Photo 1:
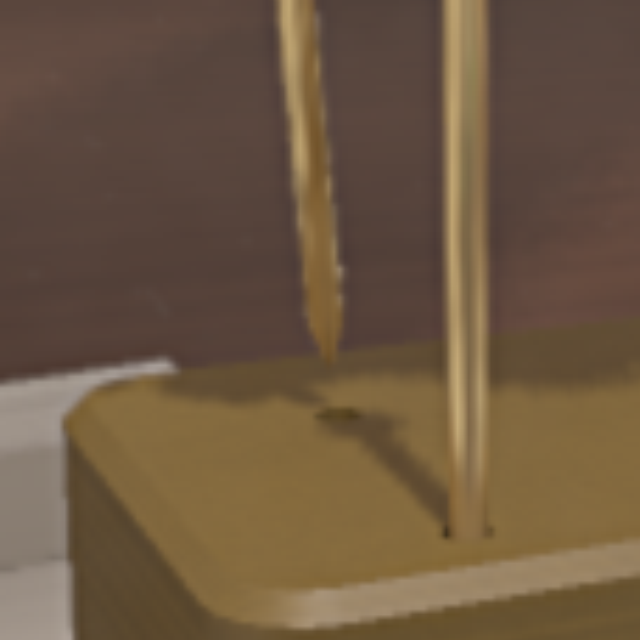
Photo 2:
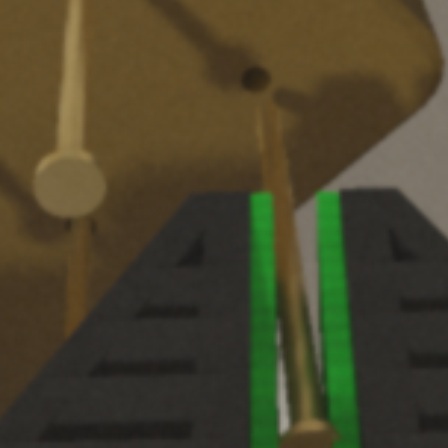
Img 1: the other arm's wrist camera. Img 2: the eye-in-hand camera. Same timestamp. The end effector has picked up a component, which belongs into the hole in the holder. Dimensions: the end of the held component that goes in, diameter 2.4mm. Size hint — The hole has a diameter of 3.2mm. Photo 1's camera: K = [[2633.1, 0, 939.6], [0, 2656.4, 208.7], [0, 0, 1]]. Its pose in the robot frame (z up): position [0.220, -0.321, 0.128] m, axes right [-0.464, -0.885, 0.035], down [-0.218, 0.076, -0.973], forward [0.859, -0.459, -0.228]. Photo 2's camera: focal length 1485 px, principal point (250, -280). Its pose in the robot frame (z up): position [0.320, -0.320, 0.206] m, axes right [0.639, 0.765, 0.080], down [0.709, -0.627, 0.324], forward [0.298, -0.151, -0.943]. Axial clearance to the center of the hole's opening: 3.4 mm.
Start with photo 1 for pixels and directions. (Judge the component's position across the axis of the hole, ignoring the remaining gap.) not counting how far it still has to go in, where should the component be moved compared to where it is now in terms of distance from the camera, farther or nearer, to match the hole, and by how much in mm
nearer, 0.6 mm

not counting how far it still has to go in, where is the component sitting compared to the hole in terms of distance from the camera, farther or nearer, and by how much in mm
farther, 0.6 mm

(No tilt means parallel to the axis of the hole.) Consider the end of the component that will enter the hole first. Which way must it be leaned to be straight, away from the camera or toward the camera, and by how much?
Toward the camera, 14°

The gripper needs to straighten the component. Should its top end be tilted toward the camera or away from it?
away

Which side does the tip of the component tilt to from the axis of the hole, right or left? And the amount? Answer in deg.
4° right

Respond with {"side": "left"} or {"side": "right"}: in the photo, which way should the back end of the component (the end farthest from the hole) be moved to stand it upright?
{"side": "right"}
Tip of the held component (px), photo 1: (329, 365)
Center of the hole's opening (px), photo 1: (338, 414)
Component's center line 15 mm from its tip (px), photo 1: (311, 169)
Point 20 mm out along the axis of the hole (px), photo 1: (333, 129)
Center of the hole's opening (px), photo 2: (255, 79)
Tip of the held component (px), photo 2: (266, 100)
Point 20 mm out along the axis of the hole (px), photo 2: (273, 199)
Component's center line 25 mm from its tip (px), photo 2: (279, 199)
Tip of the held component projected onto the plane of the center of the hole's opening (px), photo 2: (263, 82)
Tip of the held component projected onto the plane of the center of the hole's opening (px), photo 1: (330, 412)

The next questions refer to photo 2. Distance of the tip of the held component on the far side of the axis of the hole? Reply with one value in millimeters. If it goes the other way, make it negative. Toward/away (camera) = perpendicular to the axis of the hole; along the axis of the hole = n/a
0.4
